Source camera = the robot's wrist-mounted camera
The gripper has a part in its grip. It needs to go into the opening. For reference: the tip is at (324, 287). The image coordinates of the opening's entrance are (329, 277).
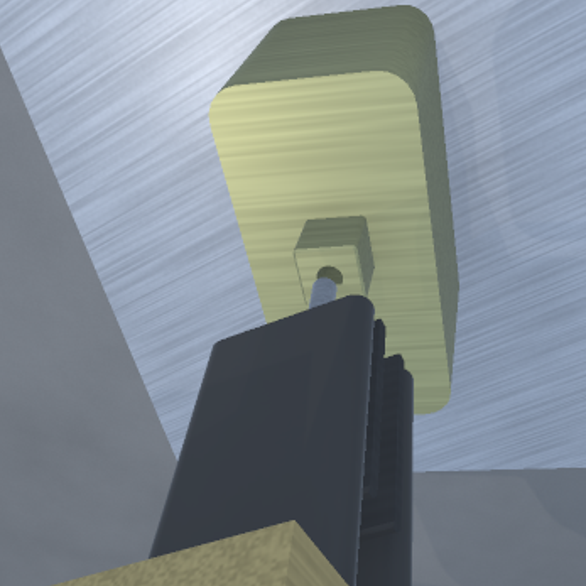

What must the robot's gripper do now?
Tilt the part's tail end 6° to the left, pivoting on its tip. Turn it 15° clockwise, as seen from its tail end. Move the part 1 mm away from the viewer. Then guide it straight in.
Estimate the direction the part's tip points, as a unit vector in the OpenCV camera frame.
[0.01, -0.68, 0.73]
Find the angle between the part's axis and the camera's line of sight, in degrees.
35
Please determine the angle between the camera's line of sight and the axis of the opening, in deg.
32
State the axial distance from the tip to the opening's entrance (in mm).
5
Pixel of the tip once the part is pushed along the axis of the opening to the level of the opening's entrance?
(330, 269)
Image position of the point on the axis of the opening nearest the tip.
(324, 295)
